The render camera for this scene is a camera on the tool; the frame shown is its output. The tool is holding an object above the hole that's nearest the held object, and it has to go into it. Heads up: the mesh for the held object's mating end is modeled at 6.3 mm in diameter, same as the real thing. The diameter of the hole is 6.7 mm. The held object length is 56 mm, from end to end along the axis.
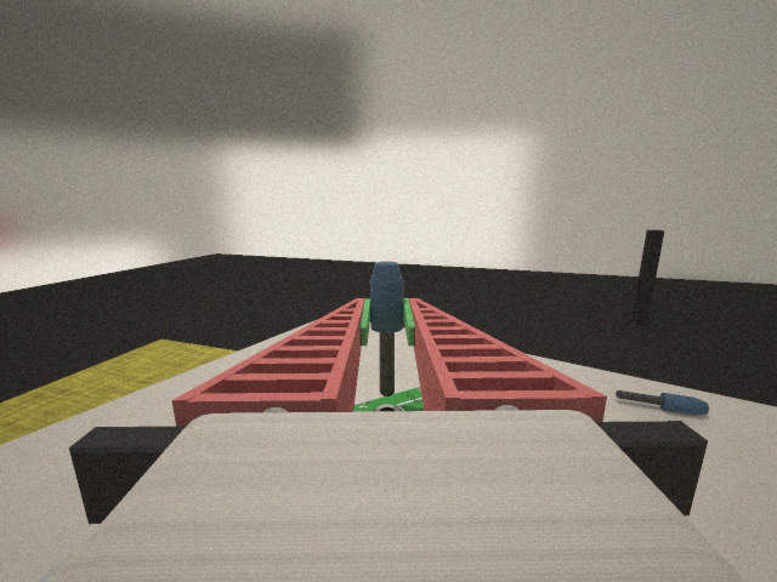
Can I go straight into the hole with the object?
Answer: Yes. It's lined up and straight, so guide it straight in.
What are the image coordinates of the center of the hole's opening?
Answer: [387, 411]
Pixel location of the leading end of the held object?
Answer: [387, 393]
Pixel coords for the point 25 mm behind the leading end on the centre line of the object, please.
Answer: [386, 338]
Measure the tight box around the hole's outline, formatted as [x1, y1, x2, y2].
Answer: [379, 407, 394, 415]
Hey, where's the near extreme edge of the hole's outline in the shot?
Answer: [387, 415]
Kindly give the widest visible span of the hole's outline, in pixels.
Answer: 15
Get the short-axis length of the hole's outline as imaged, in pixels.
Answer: 9
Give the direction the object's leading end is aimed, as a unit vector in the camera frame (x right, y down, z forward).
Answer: [0.00, 0.97, 0.25]
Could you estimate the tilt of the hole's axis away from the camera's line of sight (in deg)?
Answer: 57
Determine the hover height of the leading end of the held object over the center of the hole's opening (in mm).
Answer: 8
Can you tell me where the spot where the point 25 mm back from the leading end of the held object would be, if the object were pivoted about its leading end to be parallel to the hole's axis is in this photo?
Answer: [386, 338]
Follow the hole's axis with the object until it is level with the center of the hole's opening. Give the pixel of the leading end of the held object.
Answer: [387, 411]
